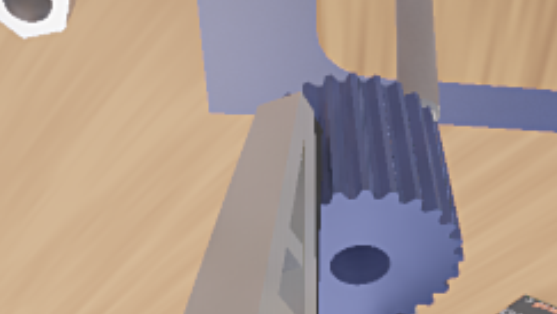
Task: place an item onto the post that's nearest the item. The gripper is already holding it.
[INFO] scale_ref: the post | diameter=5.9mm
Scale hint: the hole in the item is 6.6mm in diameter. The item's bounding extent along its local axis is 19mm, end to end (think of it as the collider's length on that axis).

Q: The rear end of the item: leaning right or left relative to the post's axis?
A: right
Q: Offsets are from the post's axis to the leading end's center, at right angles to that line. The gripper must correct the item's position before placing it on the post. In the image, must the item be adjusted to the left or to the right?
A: To the right
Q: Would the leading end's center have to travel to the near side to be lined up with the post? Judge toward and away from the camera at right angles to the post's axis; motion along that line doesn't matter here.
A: no
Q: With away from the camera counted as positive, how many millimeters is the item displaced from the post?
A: -5 mm
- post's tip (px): (418, 117)
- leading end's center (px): (348, 146)
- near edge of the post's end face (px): (419, 104)
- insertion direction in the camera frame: [0.04, -0.79, 0.61]
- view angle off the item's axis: 42°
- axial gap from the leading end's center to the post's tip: 0.010 m
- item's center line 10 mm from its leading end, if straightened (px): (345, 208)
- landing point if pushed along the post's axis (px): (351, 90)
